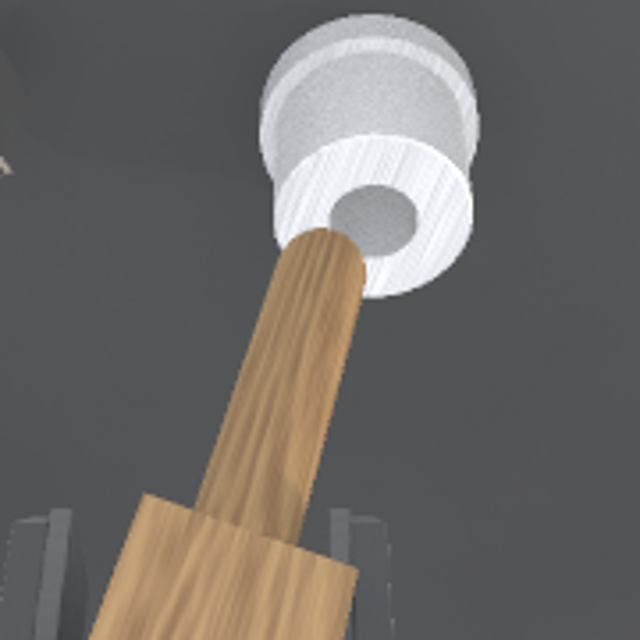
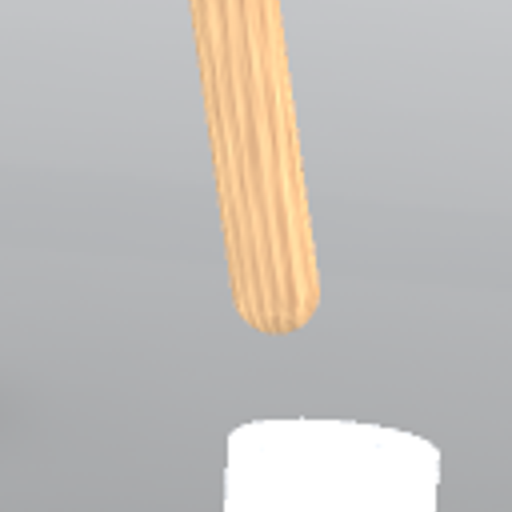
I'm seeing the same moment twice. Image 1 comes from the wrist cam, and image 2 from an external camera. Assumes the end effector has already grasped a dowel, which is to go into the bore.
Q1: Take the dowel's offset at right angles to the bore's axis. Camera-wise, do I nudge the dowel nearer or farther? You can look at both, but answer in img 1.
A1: farther

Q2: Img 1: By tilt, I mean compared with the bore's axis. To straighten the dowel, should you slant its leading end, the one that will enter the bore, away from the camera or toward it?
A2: toward

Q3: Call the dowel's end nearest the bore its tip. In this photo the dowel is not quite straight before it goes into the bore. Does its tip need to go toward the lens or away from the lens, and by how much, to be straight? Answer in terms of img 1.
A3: Toward the lens, 6°

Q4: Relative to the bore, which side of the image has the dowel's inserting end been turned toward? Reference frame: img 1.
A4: Right

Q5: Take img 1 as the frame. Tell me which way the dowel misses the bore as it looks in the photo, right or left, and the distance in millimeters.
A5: Left, 5.6 millimeters

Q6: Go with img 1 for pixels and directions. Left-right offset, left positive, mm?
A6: 5.6 mm
